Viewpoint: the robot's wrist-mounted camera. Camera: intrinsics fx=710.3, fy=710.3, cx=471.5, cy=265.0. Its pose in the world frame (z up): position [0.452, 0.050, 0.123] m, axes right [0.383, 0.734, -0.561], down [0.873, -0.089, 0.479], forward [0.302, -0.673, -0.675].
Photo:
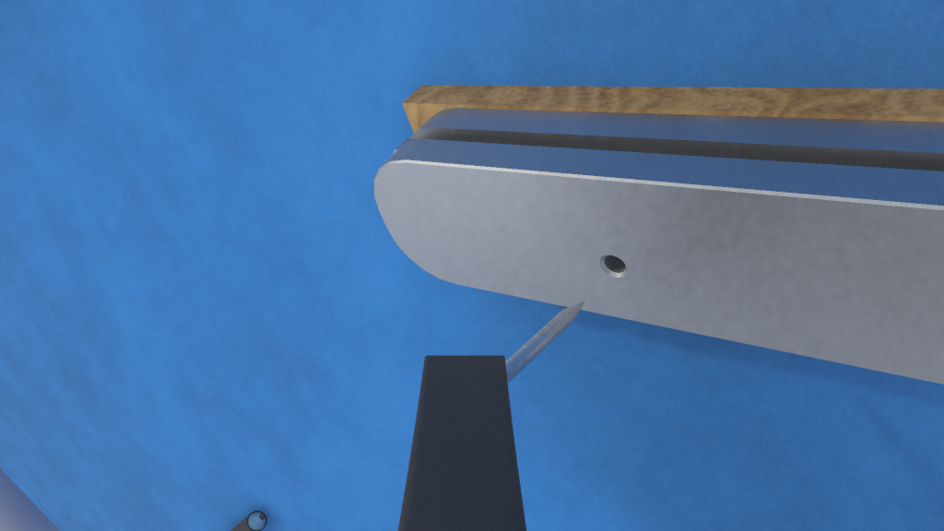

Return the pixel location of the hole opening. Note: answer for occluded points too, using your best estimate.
(613, 266)

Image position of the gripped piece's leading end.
(583, 302)

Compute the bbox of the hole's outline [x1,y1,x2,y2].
[602, 257, 624, 274]

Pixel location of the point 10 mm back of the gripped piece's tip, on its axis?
(546, 336)

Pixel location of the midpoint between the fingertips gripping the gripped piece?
(465, 387)

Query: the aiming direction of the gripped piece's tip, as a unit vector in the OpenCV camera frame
[0.70, -0.56, 0.44]

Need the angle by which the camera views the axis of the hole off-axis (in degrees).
49.7

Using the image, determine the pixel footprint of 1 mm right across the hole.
5.6

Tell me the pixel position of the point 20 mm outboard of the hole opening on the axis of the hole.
(564, 345)

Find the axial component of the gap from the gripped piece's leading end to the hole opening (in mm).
9

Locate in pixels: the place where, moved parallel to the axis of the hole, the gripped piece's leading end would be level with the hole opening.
(603, 269)

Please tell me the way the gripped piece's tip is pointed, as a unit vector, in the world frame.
[-0.09, 0.27, -0.96]

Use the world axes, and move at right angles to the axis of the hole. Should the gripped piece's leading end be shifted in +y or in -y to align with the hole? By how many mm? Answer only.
2 mm +y

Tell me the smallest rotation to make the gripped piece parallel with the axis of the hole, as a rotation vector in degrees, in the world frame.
[-12, 7, 3]

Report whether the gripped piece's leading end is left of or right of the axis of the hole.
Left

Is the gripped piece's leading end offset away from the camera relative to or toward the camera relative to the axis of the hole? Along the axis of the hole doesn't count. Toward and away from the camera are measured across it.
Away

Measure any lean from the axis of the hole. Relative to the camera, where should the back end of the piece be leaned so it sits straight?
Toward the camera

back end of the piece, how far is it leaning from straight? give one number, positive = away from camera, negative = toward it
+4.7°

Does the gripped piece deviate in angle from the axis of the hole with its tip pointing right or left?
Right

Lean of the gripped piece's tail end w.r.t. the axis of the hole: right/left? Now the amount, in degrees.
13.3° left
